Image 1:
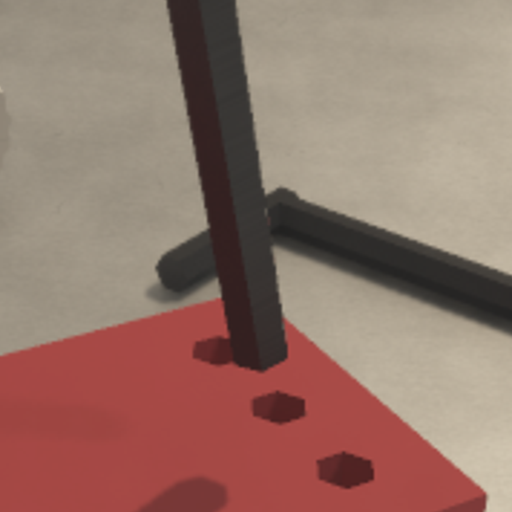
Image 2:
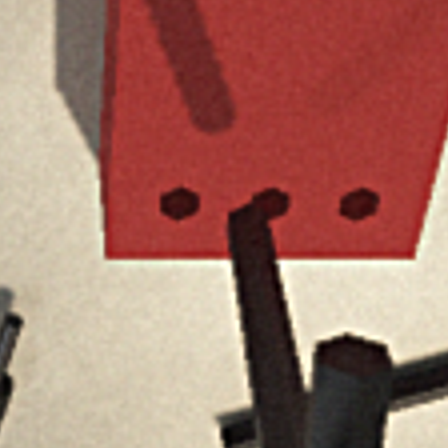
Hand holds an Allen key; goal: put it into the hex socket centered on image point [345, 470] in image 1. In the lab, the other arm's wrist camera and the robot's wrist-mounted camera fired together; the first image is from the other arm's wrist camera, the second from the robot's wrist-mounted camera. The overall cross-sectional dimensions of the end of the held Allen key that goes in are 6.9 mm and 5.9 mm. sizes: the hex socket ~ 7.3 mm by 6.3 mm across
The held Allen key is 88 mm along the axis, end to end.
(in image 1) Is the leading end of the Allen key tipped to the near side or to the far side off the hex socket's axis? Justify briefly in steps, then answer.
If it were straight, the Allen key would be seen about 59° from end-on
It's seen about 48° from end-on
Its back end leans 59 - 48 = 11° to the near side, so its leading end points to the far side
Answer: Far side
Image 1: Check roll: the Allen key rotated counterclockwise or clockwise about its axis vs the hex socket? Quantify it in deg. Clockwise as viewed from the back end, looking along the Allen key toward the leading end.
2° counterclockwise
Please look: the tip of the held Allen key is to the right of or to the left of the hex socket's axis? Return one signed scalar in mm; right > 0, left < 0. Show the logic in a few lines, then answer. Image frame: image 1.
Leading end at (260, 354), hex socket at (345, 470)
Gap along the axis ≈ 12.6 mm
Pushed straight in, it lands at (257, 449)
Its miss has a component of 89.1 px left
Scale that way ≈ 8.78 px/mm
Offset = 89.1 / 8.78 = 10.1 mm
Answer: -10.1
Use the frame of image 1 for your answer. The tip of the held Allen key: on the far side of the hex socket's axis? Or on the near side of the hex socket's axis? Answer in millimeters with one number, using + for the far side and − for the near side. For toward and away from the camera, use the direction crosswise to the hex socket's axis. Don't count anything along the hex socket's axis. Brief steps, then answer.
Image 1: leading end at (260, 354), hex socket at (345, 470)
Image 2: leading end at (246, 222), hex socket at (179, 204)
Let g be the gap along the axis, d the offset away from image 1's camera, and s the offset to the right in image 1
s ≈ -10.1 mm
In image 1 it looks 11.9 mm out along the axis: 0.82 g + 0.58 d + 0.02 s = 11.9
In image 2 it looks 9.4 mm across the axis (right is positive): 0.7 d - 0.71 s = 9.4
Solving: g = 12.5 mm, d = 3.2 mm
Answer: 3.2
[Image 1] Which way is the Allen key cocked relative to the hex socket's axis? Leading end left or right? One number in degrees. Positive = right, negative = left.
8
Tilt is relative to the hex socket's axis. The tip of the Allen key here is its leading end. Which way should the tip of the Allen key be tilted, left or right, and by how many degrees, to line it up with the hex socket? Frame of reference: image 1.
Left, 8 degrees
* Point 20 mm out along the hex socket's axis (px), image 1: (357, 314)
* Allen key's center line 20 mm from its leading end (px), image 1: (235, 205)
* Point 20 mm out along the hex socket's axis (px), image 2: (192, 289)
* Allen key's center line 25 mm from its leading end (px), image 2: (262, 306)
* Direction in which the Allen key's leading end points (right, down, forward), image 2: [0.01, -0.45, 0.89]
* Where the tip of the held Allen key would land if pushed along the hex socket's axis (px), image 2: (235, 170)
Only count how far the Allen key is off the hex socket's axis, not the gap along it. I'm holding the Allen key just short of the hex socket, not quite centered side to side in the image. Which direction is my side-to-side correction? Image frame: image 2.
Leftward.
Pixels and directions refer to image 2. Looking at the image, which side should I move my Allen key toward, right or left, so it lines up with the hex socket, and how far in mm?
Left, 9.6 mm
